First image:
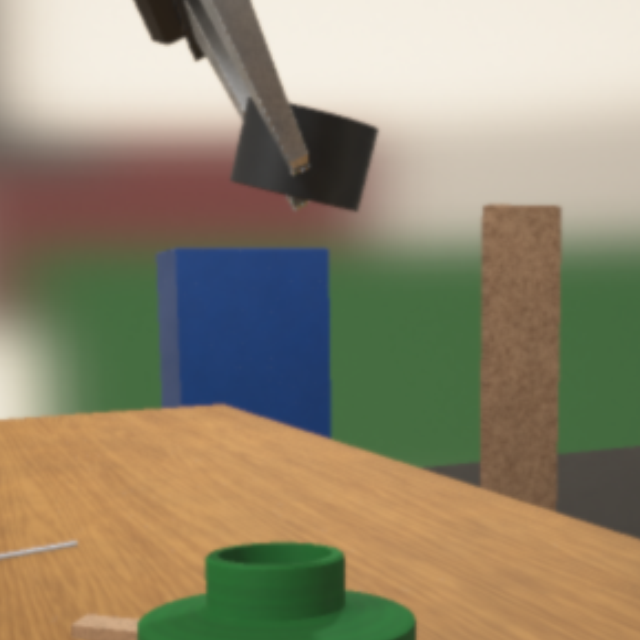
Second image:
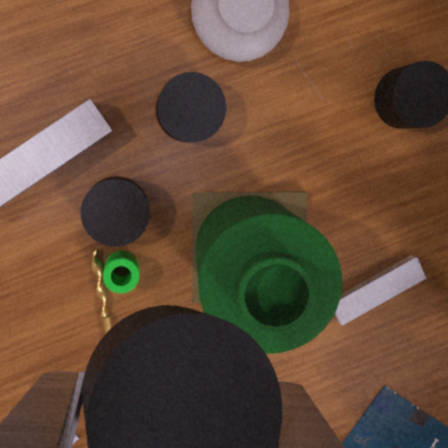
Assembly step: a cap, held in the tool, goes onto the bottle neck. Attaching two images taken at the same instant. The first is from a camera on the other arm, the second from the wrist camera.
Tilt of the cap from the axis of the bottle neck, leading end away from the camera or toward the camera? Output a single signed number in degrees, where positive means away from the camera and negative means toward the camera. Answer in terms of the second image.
10
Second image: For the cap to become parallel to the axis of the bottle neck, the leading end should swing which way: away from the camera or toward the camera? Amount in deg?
toward, 10 deg
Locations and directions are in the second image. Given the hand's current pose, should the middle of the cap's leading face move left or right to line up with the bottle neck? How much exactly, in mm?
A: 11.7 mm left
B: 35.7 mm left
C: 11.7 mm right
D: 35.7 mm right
D
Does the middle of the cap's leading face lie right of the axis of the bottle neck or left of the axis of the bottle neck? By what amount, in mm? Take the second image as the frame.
left, 35.7 mm
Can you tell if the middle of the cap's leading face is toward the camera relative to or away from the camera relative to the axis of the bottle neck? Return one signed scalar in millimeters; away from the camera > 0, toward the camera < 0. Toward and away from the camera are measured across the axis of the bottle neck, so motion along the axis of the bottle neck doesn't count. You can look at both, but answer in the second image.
-17.9
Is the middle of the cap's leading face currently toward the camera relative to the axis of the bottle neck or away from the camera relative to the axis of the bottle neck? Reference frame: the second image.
toward
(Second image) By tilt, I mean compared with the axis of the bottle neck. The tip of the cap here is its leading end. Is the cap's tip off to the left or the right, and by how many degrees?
The left, 17°
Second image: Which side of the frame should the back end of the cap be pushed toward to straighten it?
Left
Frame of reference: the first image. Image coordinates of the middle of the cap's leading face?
(294, 196)
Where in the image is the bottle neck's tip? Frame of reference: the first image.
(274, 553)
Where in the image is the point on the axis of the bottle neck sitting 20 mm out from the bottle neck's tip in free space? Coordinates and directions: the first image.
(272, 461)
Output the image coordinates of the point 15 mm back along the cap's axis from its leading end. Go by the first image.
(307, 137)
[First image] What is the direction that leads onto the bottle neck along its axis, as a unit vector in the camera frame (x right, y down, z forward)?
[0.02, 1.00, 0.02]
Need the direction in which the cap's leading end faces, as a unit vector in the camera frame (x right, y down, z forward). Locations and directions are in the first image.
[-0.23, 0.94, 0.25]
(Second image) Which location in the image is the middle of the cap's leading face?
(165, 387)
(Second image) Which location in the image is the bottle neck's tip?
(276, 295)
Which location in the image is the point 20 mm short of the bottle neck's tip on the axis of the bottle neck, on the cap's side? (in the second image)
(287, 313)
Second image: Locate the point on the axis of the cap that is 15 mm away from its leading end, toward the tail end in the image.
(181, 406)
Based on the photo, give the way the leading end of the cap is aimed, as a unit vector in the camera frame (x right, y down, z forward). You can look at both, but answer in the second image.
[-0.25, 0.11, 0.96]
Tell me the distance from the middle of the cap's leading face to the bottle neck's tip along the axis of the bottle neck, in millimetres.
85.8 mm
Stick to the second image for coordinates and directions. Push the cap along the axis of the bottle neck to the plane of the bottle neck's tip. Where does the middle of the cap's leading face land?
(174, 276)
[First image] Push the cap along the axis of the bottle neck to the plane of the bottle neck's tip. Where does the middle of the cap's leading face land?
(301, 525)
